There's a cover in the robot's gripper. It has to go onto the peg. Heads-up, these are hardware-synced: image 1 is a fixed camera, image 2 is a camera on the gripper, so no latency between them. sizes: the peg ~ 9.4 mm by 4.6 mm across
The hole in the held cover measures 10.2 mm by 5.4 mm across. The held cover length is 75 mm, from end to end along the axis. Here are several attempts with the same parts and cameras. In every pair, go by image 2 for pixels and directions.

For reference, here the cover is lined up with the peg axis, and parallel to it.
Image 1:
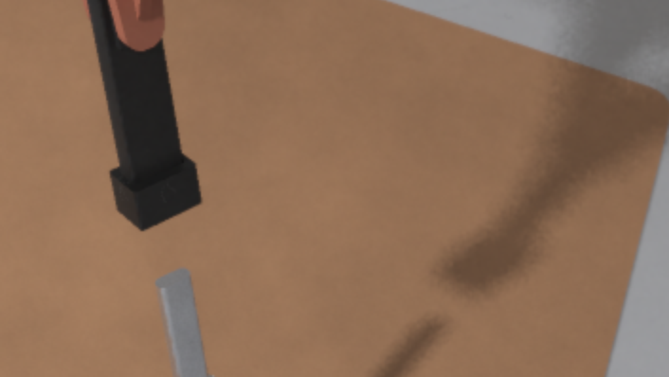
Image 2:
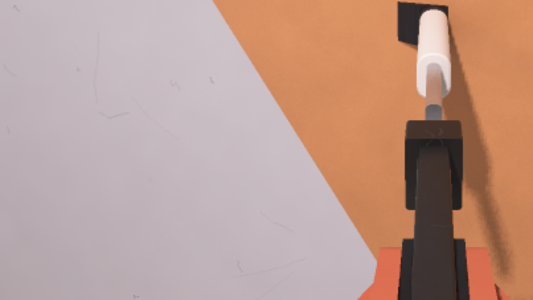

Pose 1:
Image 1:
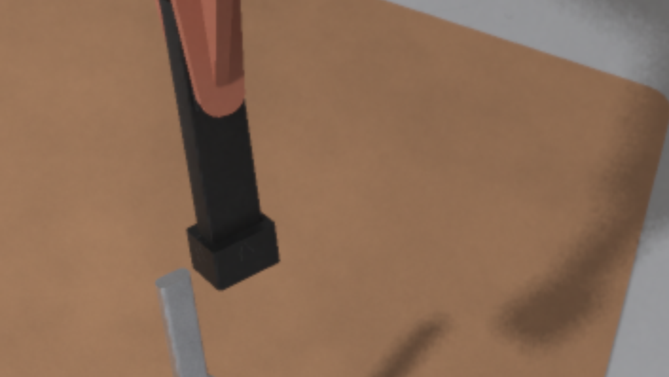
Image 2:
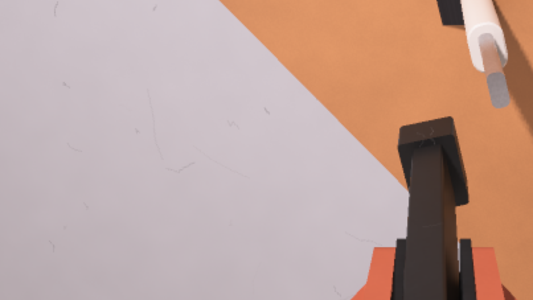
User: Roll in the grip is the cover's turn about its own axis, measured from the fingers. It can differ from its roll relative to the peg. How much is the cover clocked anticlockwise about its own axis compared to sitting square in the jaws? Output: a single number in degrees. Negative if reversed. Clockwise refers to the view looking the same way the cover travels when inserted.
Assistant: 12.6
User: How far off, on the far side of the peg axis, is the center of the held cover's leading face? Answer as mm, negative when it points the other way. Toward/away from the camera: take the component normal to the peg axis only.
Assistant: 10.7
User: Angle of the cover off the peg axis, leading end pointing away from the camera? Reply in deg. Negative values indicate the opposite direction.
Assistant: 0.0
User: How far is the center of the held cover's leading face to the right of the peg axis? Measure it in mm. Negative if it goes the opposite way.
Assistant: -17.4

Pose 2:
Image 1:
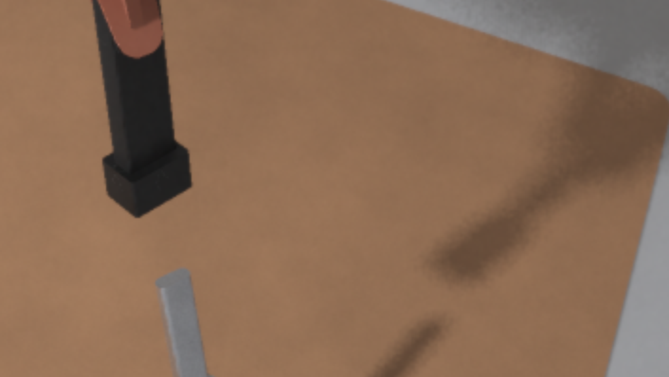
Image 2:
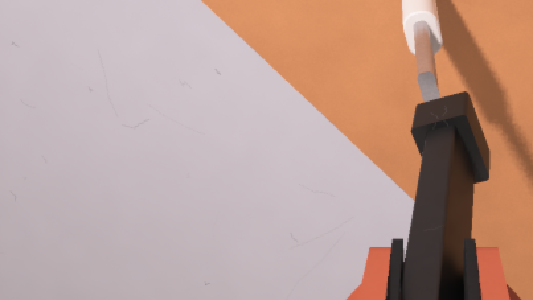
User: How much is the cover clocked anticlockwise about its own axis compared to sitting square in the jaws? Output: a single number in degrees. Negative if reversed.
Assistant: 19.4
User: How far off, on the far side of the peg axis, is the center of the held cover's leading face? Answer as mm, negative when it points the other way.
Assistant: -0.2
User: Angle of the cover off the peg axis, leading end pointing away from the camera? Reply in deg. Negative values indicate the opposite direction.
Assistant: -0.4
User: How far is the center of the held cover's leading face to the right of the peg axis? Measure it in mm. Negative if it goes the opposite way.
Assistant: 4.8
